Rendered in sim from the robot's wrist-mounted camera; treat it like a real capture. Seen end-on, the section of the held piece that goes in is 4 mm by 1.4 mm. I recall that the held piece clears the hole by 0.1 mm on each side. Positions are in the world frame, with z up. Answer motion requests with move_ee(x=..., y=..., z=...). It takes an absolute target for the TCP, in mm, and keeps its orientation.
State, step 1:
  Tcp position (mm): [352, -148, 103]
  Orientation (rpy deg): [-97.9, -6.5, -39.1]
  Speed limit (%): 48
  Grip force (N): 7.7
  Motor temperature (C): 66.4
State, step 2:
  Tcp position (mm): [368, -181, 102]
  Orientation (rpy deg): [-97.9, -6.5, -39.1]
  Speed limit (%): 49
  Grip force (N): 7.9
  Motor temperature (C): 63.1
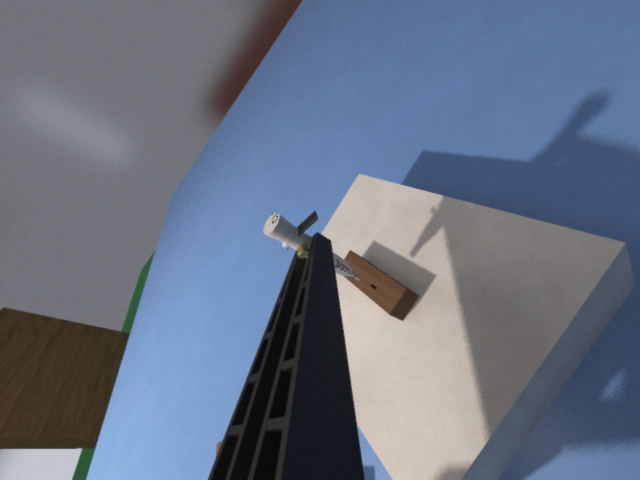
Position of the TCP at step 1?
[352, -148, 103]
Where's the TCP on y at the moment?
-181
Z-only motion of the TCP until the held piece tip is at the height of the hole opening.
move_ee(x=368, y=-181, z=91)
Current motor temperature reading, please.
63.1 C
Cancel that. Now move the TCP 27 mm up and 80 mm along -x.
move_ee(x=288, y=-181, z=129)
